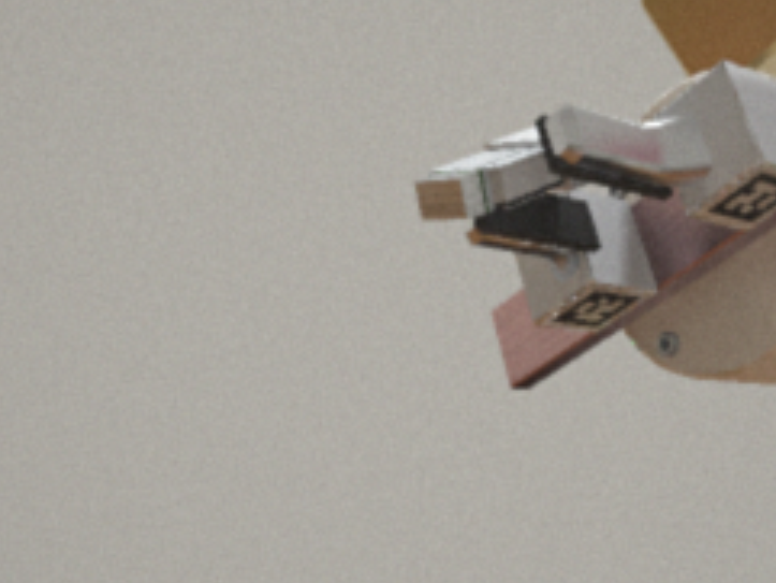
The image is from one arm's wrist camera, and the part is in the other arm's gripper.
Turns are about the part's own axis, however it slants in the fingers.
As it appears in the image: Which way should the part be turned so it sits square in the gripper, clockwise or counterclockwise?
Counterclockwise
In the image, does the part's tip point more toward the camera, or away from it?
Toward
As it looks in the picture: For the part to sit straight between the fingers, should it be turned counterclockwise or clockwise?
Counterclockwise
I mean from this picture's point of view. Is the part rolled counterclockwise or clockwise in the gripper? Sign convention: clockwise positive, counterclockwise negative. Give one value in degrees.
30
